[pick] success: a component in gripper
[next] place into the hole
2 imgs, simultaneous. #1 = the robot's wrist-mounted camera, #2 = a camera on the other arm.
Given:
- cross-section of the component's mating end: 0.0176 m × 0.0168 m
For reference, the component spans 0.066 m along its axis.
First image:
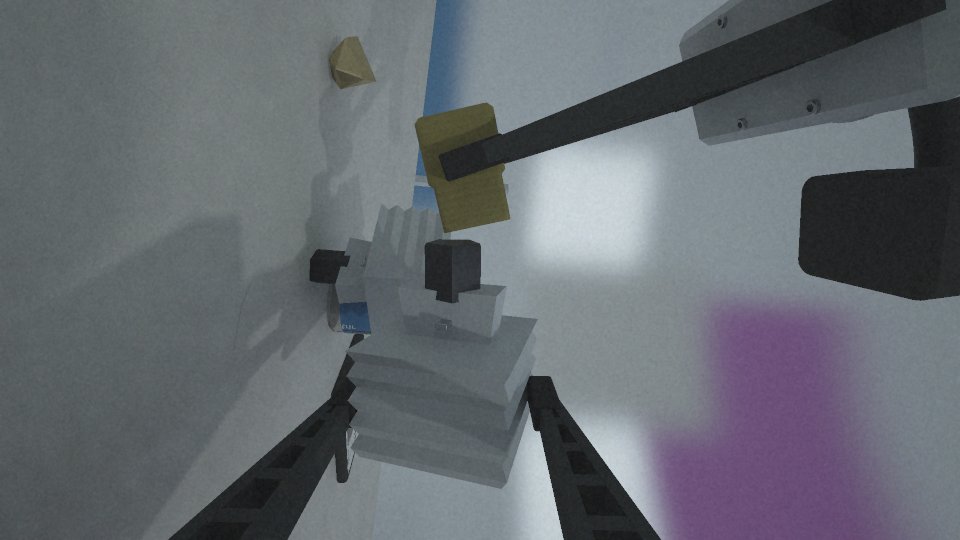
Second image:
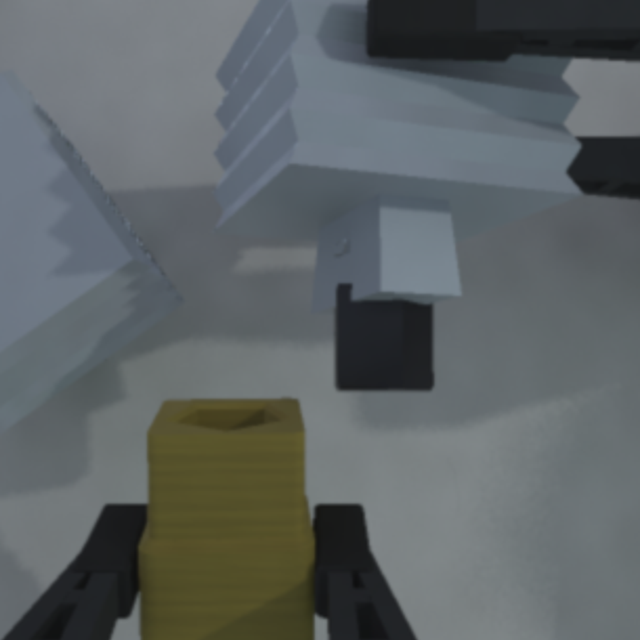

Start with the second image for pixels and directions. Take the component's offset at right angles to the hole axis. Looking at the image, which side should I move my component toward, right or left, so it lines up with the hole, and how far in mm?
Left, 25 mm

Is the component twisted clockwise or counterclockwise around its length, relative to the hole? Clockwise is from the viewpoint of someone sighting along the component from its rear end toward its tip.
Counterclockwise

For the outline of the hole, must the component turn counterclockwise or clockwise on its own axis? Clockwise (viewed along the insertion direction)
Clockwise

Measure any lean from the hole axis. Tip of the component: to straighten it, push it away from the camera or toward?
Away

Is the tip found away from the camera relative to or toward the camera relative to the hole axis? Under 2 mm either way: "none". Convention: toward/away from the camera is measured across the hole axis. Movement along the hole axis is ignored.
Away

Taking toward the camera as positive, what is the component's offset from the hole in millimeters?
-9 mm

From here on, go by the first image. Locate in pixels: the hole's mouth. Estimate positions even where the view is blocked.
(477, 223)

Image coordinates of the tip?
(453, 242)

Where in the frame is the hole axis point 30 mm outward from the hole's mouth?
(493, 297)

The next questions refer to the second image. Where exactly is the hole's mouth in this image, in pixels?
(229, 414)

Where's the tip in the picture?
(380, 390)

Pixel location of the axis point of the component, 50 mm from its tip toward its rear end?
(378, 109)

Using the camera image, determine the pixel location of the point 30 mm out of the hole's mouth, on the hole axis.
(227, 226)

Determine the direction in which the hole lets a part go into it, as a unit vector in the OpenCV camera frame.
[0.00, 1.00, 0.10]

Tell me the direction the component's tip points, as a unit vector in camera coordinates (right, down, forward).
[0.00, 0.99, -0.13]

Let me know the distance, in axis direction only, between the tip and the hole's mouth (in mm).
2 mm

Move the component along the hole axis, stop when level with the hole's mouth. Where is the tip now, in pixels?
(379, 402)

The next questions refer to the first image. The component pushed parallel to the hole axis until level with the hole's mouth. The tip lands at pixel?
(451, 235)
